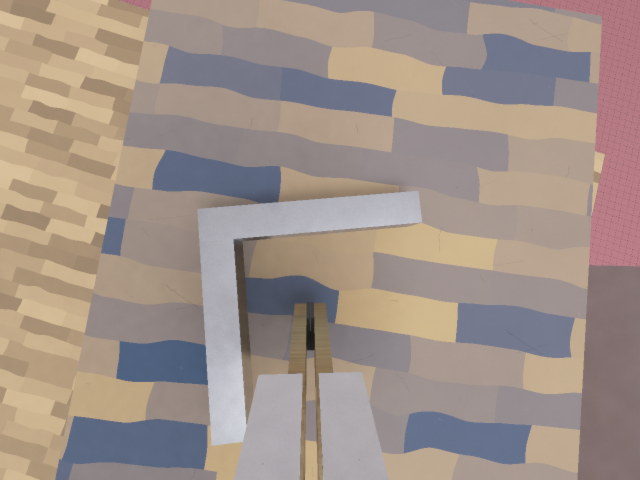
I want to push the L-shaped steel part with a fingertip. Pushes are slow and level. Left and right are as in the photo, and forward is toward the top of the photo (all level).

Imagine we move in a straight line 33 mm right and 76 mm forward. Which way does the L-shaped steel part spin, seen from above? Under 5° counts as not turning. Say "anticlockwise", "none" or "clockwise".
anticlockwise

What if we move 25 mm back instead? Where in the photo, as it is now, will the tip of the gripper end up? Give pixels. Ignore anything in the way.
(310, 361)

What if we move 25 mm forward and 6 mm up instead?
(310, 276)
